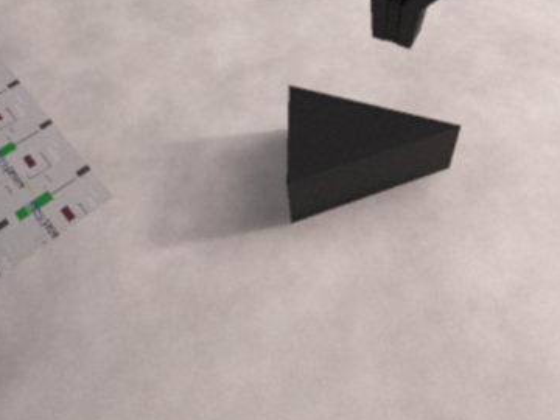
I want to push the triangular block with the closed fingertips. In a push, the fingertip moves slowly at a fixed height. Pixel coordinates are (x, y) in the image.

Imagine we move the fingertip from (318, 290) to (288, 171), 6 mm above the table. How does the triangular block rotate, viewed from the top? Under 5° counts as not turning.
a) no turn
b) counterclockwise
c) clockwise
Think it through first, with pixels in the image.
In the image, it goes mostly up.
The center of mass is at (344, 151). Projected to the push's height, it's at (344, 165).
The push's line passes left of the center of mass.
Pushing up, left of the center of mass, turns it clockwise.
Answer: c
